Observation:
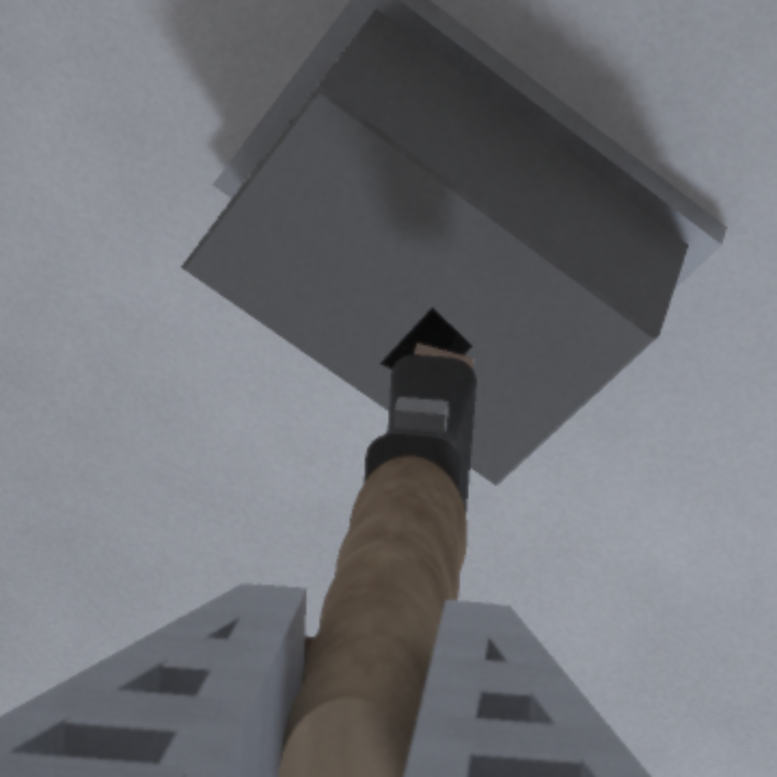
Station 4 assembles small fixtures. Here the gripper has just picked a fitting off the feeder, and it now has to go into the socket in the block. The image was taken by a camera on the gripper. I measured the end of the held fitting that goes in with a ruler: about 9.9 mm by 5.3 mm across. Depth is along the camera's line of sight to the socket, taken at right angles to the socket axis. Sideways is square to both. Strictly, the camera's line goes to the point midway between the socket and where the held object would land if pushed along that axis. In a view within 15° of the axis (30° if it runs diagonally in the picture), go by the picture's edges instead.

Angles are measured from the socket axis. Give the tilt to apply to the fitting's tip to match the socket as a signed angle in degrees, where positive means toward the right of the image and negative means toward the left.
+5°
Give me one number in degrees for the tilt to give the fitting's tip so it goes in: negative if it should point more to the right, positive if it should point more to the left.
-5°
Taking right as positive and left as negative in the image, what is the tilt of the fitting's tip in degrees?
-5°
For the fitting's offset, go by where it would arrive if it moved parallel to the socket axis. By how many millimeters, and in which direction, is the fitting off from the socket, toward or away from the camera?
7 mm toward the camera
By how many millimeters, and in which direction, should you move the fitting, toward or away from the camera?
7 mm away from the camera
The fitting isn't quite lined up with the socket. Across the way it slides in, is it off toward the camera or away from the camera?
toward
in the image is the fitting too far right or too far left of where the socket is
too far right
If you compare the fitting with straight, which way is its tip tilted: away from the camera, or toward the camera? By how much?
Away from the camera, 19 degrees
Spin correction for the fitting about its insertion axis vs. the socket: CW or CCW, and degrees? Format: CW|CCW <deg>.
CW 33
